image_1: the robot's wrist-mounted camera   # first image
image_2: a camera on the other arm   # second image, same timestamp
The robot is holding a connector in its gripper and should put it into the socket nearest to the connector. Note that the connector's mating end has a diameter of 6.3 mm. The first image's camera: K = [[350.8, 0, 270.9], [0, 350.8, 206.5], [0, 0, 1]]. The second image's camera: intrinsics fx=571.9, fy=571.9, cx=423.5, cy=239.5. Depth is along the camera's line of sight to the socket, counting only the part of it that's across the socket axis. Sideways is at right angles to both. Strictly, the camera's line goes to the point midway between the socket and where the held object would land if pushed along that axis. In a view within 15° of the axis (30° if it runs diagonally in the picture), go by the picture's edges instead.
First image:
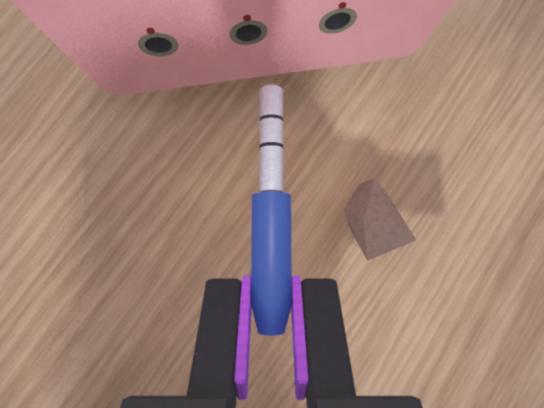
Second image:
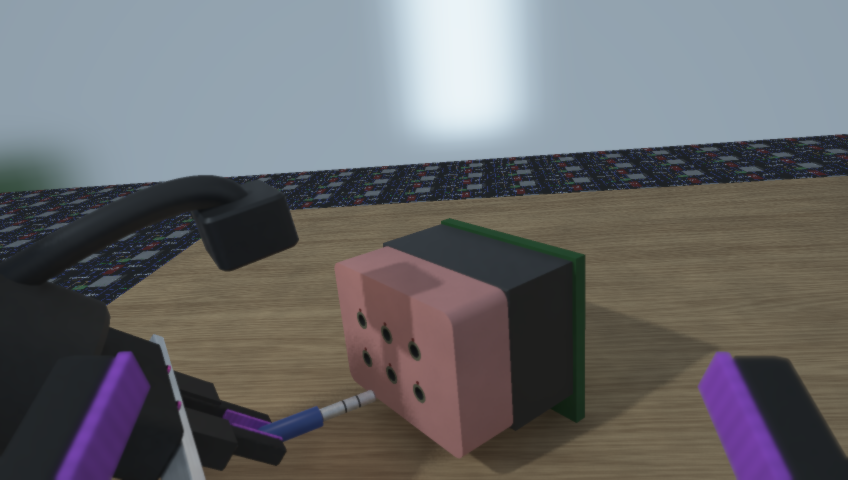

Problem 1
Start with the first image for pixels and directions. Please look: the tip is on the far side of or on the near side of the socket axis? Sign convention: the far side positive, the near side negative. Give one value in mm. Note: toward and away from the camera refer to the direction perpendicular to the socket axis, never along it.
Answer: 3.8
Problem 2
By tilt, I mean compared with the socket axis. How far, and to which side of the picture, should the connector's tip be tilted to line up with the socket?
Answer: 8° to the left
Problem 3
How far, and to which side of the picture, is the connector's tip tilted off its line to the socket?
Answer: 8° to the right
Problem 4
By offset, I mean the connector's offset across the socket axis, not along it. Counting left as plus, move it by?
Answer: 3.9 mm
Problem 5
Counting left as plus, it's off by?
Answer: -3.9 mm
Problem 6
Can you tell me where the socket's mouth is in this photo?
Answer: (248, 33)
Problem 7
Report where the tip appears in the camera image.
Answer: (271, 87)
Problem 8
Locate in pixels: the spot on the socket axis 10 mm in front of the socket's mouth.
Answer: (253, 67)
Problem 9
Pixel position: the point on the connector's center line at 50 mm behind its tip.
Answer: (271, 273)
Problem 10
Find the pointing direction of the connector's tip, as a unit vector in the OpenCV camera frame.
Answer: [0.00, -0.99, 0.14]
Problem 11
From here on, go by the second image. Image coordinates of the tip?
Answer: (374, 395)
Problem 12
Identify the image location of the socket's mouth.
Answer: (391, 375)
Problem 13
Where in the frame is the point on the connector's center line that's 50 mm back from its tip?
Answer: (280, 431)
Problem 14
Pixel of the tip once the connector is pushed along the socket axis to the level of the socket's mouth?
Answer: (396, 383)
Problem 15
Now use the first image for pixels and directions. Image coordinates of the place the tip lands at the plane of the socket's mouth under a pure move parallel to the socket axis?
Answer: (263, 39)
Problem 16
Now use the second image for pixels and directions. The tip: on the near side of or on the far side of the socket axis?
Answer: Near side
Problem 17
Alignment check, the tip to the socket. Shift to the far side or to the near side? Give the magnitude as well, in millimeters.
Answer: Far side, 1.2 mm
